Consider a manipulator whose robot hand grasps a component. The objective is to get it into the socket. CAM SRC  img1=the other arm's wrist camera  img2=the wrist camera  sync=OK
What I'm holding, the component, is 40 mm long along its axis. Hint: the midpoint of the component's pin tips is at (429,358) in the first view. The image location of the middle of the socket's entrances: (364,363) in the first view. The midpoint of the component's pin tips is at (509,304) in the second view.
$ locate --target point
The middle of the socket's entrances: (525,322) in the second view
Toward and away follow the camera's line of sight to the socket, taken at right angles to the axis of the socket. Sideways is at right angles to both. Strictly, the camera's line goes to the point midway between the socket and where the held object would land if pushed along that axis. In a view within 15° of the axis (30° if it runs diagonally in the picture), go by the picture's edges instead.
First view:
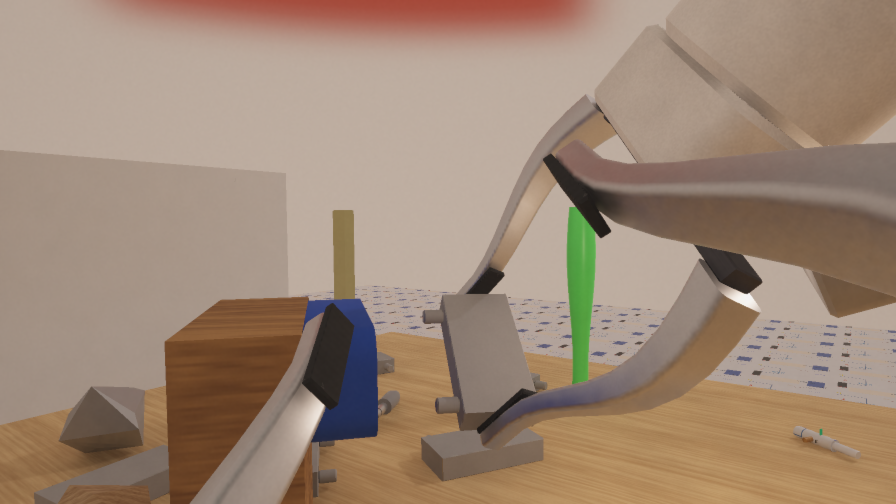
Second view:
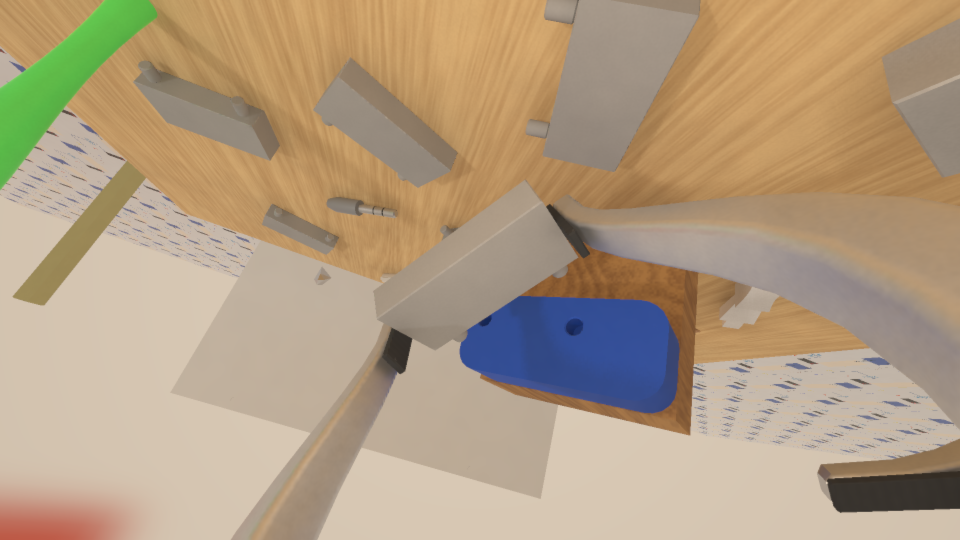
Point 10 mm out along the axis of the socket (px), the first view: (388,362)
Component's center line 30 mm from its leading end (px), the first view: (497,355)
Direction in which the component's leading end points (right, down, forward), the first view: [-0.98, 0.00, -0.20]
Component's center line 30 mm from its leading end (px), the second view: (466,266)
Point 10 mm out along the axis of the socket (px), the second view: (514,313)
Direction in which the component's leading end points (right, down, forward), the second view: [0.52, 0.48, 0.70]
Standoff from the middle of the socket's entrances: 26.6 mm
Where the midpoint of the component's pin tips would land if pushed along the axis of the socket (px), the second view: (539,328)
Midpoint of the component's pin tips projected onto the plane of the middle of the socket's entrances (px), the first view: (365,362)
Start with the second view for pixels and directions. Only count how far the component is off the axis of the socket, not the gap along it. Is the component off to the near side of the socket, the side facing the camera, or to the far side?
near
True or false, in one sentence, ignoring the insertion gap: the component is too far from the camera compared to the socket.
False, it is not too far from the camera.
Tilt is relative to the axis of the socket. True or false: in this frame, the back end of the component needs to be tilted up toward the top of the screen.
False
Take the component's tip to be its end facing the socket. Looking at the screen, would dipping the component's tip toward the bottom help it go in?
No
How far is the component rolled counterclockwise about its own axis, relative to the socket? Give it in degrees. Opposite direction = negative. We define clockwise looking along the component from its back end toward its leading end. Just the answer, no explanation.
39
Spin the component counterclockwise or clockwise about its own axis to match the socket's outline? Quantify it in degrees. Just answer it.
Clockwise, 39°
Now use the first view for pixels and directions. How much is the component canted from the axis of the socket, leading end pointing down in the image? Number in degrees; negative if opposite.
-1
